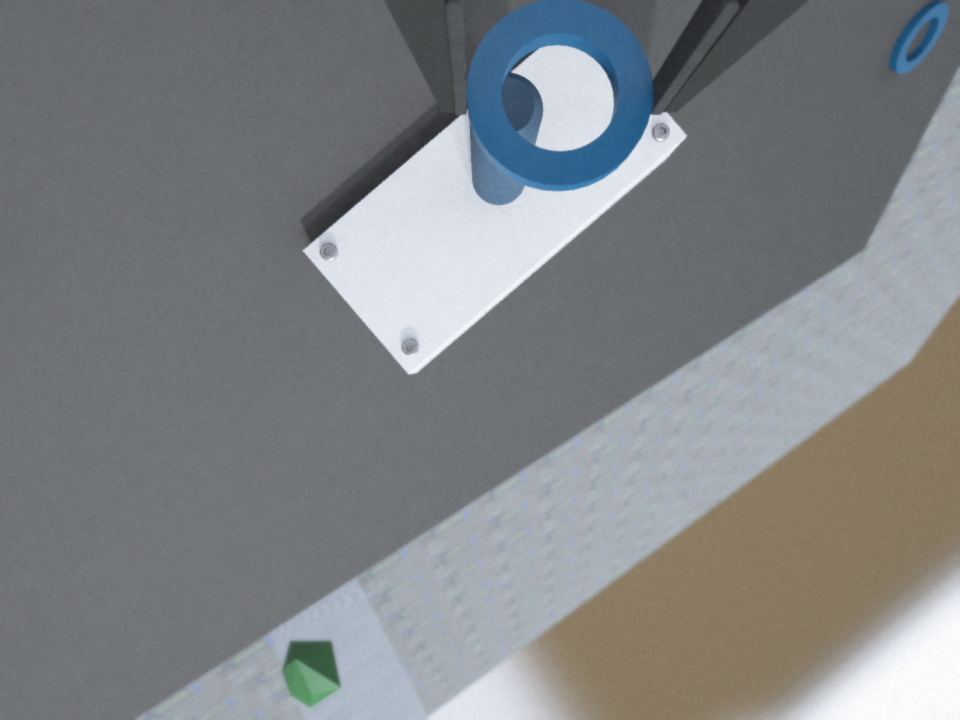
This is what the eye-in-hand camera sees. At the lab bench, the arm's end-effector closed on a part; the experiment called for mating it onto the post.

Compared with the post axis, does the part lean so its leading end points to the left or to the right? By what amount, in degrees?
0°
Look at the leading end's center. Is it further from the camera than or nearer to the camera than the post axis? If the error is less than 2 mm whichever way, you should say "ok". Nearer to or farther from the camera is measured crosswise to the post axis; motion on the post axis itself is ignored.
nearer
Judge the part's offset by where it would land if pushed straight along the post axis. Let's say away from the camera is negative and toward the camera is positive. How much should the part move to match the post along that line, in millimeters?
-3.2 mm
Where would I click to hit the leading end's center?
x=557, y=102
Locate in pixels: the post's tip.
x=506, y=105
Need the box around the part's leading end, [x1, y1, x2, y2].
[467, 12, 646, 191]
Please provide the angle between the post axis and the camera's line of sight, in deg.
23
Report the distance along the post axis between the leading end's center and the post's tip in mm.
13.3 mm
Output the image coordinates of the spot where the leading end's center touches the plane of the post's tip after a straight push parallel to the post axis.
x=548, y=129
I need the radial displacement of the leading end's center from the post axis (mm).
9.9
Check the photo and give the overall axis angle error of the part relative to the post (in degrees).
0
